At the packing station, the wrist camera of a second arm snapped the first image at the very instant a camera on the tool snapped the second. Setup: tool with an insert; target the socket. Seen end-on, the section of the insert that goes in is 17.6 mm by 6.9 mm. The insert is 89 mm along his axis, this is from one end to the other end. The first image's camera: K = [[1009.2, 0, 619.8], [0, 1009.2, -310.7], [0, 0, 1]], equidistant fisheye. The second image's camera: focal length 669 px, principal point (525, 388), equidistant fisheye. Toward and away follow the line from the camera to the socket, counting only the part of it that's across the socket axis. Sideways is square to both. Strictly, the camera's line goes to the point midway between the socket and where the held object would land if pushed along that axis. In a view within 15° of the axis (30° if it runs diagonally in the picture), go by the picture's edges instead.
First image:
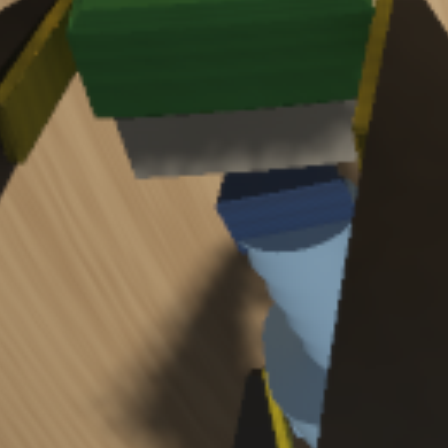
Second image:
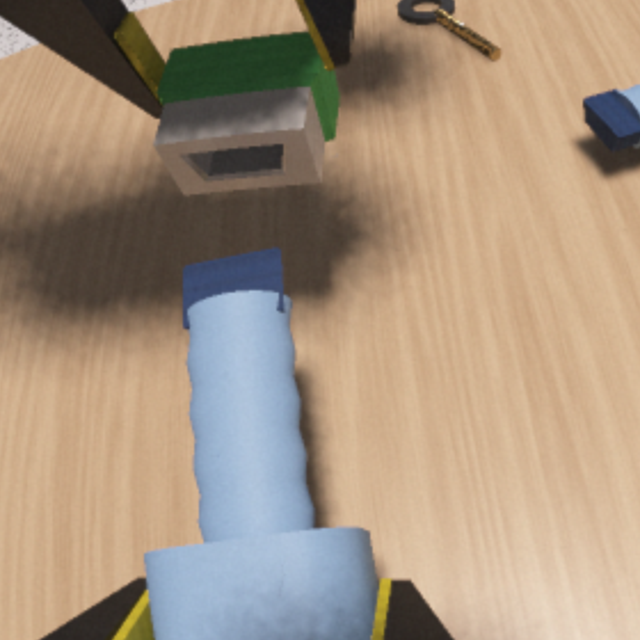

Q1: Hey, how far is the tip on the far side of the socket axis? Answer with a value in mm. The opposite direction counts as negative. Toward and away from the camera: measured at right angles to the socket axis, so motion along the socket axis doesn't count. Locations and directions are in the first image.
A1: +6.4
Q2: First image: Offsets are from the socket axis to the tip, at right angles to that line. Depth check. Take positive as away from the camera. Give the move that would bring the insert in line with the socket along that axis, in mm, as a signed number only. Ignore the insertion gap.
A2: -6.4
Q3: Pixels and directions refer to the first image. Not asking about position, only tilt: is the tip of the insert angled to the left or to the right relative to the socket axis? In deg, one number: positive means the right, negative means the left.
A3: -8
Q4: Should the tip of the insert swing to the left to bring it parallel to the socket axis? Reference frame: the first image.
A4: no
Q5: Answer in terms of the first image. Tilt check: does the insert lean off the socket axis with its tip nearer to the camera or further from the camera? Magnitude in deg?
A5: nearer, 1°
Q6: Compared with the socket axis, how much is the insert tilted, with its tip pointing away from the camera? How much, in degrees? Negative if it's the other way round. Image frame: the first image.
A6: -1
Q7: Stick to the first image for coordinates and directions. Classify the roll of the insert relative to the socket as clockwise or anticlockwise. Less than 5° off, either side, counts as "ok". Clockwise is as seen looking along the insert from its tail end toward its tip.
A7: ok
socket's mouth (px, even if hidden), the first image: (254, 119)
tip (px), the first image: (276, 172)
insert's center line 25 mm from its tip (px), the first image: (326, 273)
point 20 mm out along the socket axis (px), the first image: (282, 226)
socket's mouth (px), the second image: (238, 163)
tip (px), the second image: (237, 264)
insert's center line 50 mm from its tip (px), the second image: (261, 563)
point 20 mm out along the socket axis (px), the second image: (222, 264)
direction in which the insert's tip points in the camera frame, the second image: [-0.19, -0.95, 0.24]
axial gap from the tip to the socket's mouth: 16.8 mm
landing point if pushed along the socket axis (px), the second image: (248, 184)
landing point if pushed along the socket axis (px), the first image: (254, 81)
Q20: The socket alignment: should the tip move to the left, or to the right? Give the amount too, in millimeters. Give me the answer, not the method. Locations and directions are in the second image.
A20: left, 2.5 mm
